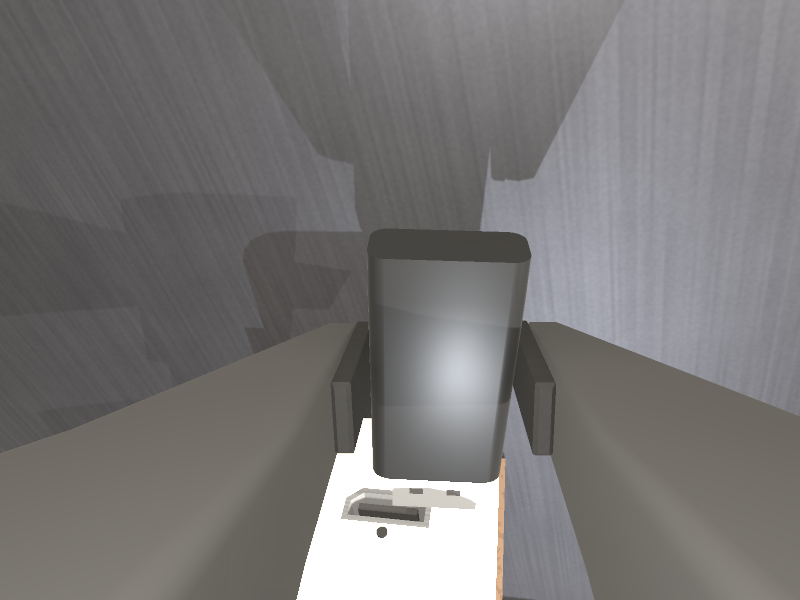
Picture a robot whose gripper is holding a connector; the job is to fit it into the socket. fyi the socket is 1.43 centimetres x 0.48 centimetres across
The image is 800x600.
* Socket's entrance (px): [387, 506]
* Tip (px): [433, 497]
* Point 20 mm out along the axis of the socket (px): [374, 438]
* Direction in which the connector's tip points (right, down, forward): [-0.01, 0.84, 0.54]
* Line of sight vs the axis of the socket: 32°
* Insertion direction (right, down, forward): [0.09, 0.79, 0.61]
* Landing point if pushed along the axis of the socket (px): [435, 519]
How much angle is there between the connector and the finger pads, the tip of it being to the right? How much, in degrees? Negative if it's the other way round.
-3
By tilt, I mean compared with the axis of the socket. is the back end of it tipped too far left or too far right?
right
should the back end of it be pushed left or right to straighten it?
left
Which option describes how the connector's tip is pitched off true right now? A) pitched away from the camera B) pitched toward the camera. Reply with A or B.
B
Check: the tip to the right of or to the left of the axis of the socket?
Right
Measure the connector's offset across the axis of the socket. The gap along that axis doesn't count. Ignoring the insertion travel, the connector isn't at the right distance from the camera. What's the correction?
Move it farther from the camera.
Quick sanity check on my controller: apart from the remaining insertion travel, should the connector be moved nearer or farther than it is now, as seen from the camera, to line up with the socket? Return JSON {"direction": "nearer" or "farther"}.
{"direction": "farther"}
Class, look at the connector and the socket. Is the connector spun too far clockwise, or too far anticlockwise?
anticlockwise
